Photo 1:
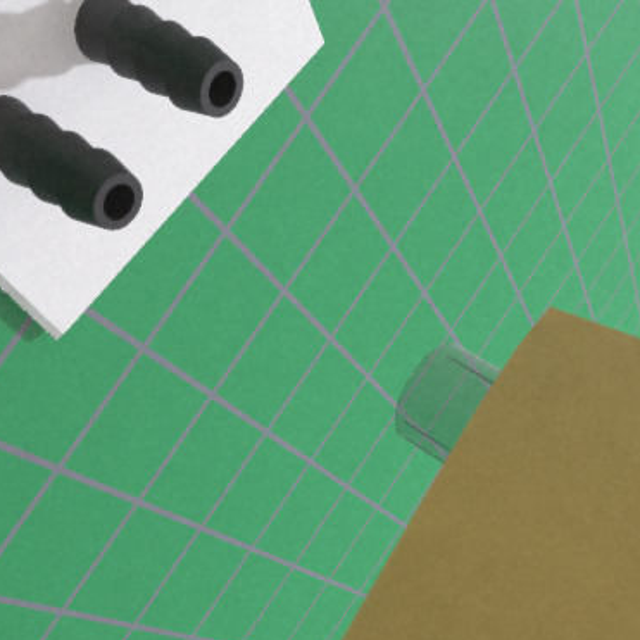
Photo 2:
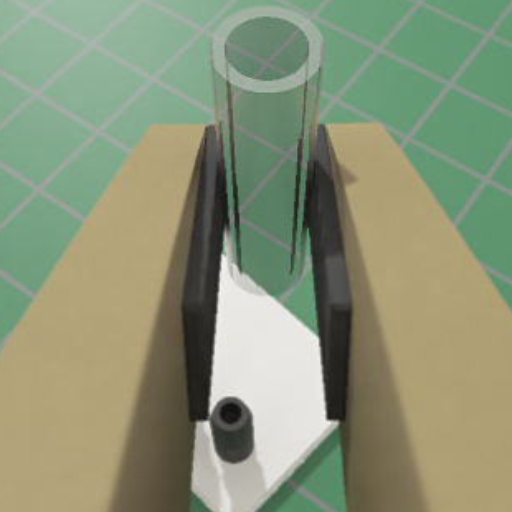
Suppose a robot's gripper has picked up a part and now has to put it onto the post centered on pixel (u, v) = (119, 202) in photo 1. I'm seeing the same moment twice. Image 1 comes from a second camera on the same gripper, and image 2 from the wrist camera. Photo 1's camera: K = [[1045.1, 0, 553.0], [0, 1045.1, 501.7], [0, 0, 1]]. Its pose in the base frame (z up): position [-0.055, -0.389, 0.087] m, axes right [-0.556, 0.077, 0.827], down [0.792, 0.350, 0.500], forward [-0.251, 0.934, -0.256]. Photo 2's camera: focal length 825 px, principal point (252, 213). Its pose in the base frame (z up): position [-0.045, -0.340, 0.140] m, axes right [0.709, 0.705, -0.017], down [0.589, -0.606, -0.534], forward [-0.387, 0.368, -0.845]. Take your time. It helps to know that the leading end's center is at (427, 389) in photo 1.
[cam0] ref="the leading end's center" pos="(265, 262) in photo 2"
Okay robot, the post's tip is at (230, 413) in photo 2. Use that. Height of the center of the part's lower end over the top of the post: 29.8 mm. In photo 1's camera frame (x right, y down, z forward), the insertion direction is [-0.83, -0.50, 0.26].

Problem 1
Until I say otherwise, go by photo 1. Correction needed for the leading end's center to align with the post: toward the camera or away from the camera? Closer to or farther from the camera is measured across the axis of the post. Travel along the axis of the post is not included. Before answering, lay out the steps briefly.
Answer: Photo 1: leading end at (427, 389), post at (119, 202)
Photo 2: leading end at (265, 262), post at (230, 413)
Let g be the gap along the axis, d the offset away from photo 1's camera, and s the offset downward in photo 1
s ≈ 0.4 mm
In photo 1 it looks 29.7 mm out along the axis: 0.75 g + 0.66 d = 29.7
In photo 2 it looks 6.8 mm across the axis (right is positive): 0.58 d + 0.82 s = 6.8
Solving: g = 29.8 mm, d = 11.2 mm
So: Toward
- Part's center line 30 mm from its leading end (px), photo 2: (266, 118)
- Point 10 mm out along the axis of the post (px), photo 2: (227, 389)
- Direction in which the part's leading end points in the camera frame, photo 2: [0.01, 0.52, 0.86]
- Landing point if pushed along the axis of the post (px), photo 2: (266, 353)
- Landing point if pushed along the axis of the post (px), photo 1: (189, 248)
